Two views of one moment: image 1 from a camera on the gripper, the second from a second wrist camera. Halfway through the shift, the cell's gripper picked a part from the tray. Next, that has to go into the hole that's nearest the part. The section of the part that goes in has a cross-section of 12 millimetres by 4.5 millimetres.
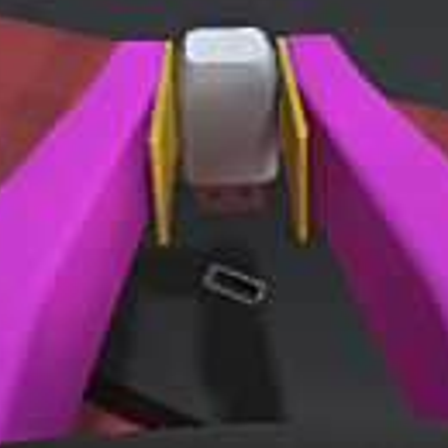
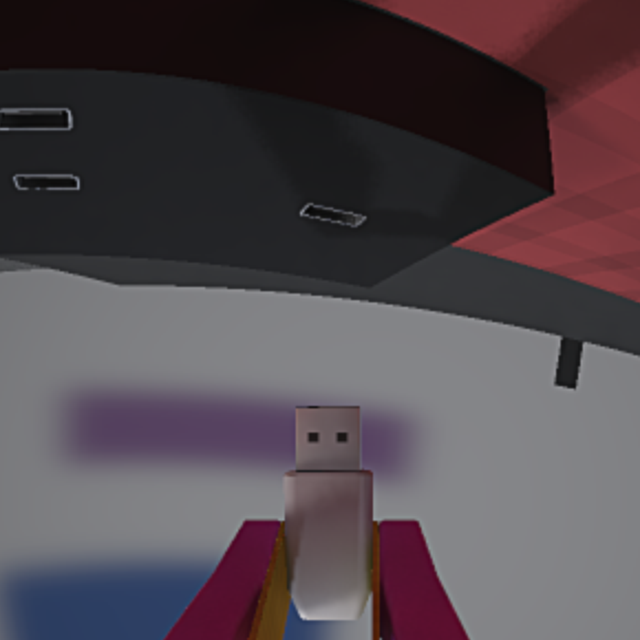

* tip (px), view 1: (230, 201)
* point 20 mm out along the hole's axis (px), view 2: (326, 303)
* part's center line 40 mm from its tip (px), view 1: (225, 46)
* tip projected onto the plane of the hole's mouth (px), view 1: (227, 300)
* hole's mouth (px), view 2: (333, 215)
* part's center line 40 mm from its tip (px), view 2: (331, 613)
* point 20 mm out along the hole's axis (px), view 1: (237, 241)
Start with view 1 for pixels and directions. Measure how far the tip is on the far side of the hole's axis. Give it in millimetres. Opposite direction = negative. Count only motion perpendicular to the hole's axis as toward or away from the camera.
-4
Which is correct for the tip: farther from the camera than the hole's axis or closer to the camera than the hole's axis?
closer
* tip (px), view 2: (328, 407)
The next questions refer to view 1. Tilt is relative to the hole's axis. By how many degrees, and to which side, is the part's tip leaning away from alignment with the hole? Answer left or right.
3 degrees, right
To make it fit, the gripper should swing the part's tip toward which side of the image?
Left
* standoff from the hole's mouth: 41 mm
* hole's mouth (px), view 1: (234, 284)
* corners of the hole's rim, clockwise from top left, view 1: (215, 266), (263, 286), (254, 303), (206, 282)
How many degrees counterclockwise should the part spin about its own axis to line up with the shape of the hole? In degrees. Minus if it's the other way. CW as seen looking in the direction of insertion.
-27
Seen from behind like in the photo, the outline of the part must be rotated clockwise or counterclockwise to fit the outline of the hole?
clockwise
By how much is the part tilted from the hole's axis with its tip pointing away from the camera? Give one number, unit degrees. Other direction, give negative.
-1
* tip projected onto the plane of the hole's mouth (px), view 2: (341, 206)
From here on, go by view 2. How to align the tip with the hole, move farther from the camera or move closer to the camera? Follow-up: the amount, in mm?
farther, 4 mm
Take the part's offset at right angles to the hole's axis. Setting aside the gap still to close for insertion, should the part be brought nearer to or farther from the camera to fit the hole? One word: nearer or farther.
farther
